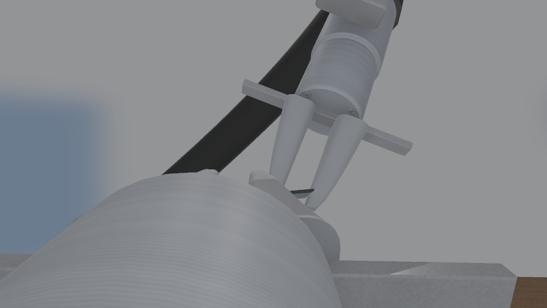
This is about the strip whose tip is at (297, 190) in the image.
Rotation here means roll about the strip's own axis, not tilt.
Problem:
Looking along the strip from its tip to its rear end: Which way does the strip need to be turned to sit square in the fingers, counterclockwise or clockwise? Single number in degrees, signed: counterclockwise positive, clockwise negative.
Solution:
-27
